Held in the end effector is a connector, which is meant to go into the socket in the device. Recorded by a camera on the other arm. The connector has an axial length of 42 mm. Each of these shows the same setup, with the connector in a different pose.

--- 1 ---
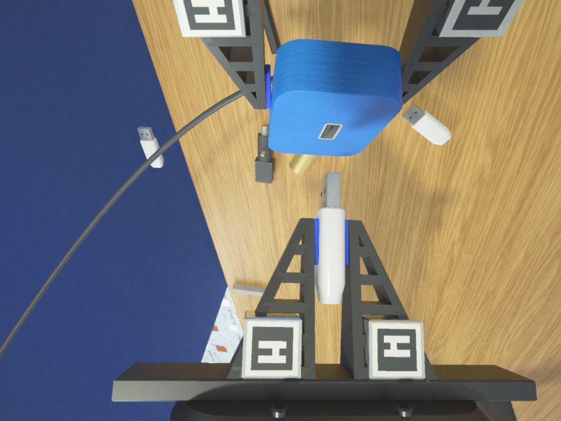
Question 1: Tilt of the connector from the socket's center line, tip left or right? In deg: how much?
0.0 deg
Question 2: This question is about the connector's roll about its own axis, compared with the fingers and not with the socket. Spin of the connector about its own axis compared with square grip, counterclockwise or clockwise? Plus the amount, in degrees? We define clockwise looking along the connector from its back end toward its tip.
0.0 deg
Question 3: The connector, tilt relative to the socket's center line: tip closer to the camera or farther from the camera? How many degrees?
0.0 deg
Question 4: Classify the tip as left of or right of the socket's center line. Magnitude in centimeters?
0.00 cm
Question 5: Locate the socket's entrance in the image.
(329, 131)

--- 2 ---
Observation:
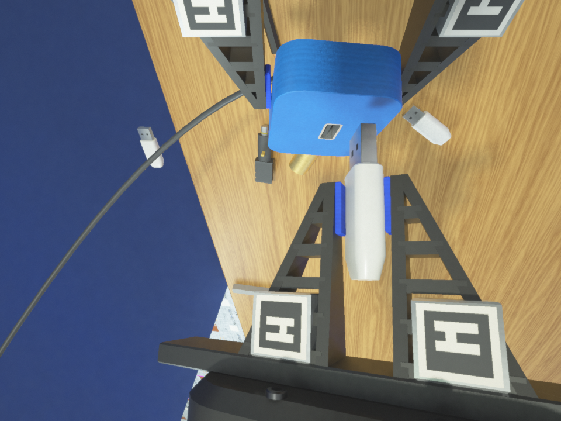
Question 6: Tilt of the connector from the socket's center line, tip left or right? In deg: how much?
0.2 deg left
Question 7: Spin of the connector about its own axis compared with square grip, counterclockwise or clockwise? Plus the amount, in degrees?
29.6 deg clockwise
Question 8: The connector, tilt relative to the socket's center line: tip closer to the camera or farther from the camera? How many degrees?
2.9 deg farther
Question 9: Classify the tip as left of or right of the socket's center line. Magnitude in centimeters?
1.02 cm right
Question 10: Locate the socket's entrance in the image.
(329, 131)

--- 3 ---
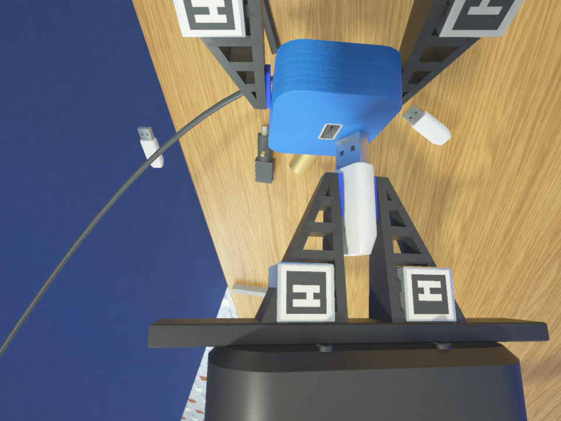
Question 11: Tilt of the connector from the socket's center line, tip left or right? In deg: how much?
1.5 deg left
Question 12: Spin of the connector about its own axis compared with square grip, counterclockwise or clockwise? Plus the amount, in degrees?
23.1 deg clockwise
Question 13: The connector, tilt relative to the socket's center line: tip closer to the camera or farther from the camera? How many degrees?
3.3 deg farther
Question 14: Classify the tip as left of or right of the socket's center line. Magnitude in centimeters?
0.76 cm right
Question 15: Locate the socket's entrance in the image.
(329, 131)
